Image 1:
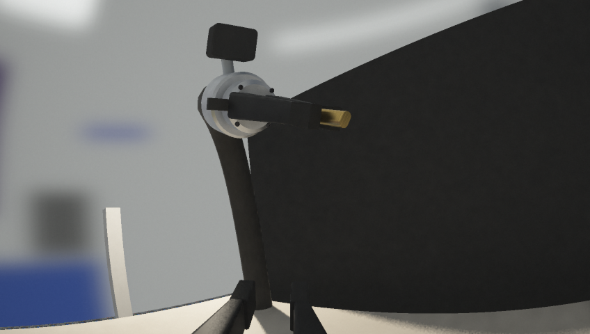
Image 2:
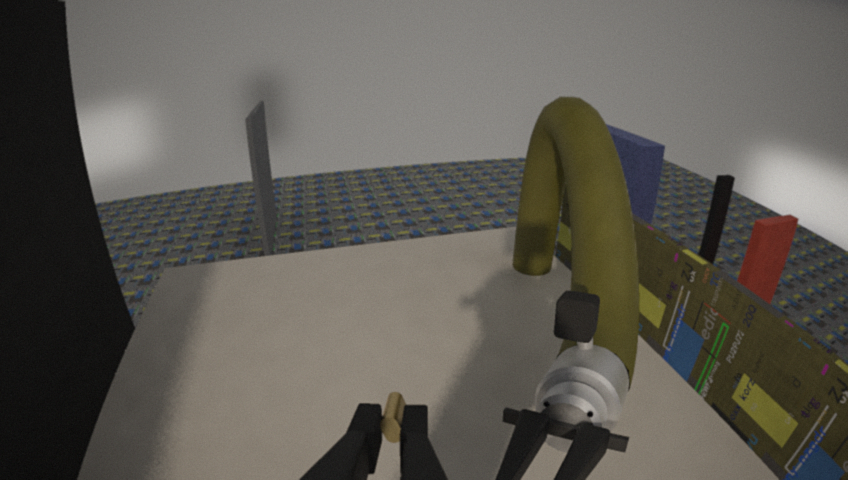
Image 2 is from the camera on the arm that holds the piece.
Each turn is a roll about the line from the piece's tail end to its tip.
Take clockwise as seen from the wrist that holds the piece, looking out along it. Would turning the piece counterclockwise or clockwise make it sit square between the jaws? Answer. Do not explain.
Clockwise

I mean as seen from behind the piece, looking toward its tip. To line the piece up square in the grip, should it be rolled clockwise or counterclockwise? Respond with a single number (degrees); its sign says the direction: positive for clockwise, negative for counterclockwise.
22.8

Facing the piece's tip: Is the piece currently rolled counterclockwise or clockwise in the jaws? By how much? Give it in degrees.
Clockwise, 22.8°

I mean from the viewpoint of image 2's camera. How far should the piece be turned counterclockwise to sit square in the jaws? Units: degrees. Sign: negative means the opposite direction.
-22.8
